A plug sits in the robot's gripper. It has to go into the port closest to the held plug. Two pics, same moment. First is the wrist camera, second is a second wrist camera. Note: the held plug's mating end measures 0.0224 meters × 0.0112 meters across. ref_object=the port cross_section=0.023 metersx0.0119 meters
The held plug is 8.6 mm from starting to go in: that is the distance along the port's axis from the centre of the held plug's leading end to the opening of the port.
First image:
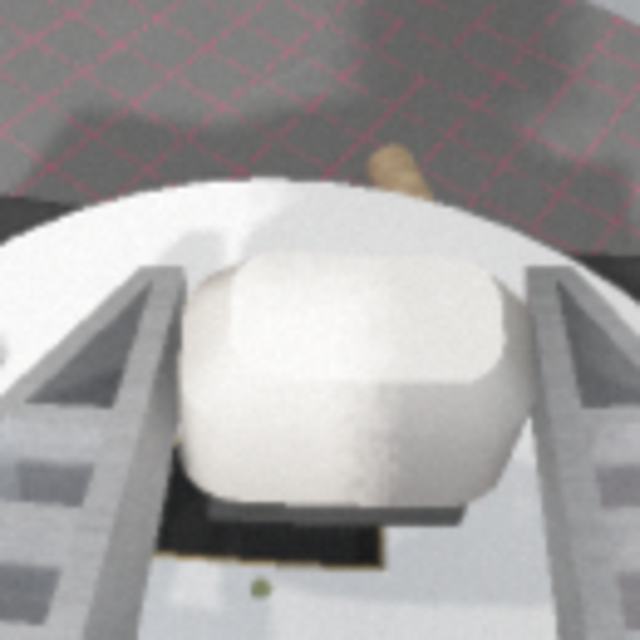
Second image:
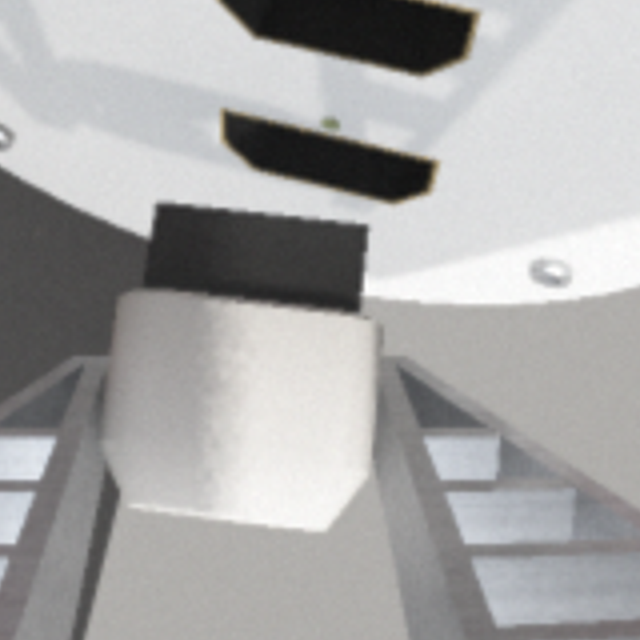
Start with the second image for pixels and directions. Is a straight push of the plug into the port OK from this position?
Not yet. Swing the plug's tail end 9° left and 9° closer to the camera, pivoting on its leading end. Shift the plug 5 mm right and 2 mm closer to the camera. Then push it straight in.
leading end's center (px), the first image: (333, 471)
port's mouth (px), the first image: (262, 503)
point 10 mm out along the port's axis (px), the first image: (283, 482)
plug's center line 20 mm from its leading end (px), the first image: (353, 379)
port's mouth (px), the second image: (326, 161)
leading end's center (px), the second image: (262, 226)
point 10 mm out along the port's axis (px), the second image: (304, 242)
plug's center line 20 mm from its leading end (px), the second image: (239, 409)
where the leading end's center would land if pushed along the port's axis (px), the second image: (282, 158)
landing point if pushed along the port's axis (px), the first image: (313, 490)
